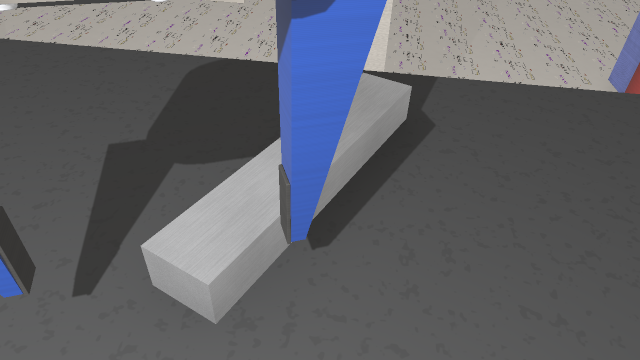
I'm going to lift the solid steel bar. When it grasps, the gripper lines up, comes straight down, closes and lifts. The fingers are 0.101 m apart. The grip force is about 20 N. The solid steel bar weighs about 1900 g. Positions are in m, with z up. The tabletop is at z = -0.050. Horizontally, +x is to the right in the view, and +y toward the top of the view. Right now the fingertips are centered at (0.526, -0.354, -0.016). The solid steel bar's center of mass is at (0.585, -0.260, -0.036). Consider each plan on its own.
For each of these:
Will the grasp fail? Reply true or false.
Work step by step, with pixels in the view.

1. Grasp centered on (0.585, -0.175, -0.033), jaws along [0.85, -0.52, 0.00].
Open fingertips: (258, 78) and (371, 114)
Their height above the table: 0.017 m
Way in: a finger hits the solid steel bar at (378, 98).
Answer: true

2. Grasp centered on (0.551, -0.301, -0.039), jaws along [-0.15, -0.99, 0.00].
Open fingertips: (215, 286) and (267, 159)
Their height above the table: 0.011 m
Way in: a finger hits the solid steel bar at (225, 266).
Answer: true
